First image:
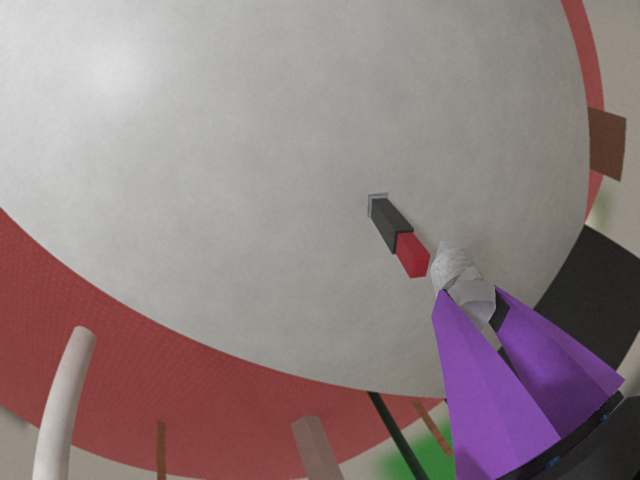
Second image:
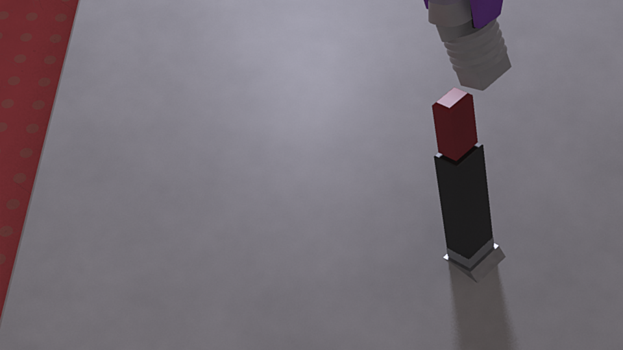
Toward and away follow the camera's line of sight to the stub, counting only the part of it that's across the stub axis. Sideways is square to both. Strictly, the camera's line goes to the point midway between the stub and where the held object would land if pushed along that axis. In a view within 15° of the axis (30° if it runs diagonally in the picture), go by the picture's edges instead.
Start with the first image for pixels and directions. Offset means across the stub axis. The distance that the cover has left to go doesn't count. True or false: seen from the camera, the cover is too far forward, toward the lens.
True
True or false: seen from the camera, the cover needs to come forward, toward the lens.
False
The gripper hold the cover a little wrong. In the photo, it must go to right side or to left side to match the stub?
Left side
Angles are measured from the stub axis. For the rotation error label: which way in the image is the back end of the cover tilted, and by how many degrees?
Left, 12°
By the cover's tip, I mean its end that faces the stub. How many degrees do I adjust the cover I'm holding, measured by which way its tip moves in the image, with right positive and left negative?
-12°
